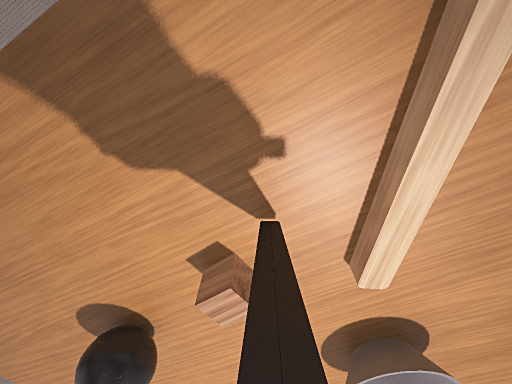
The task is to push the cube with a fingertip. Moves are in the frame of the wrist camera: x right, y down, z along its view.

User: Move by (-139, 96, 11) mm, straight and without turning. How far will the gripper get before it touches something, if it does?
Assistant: All the way
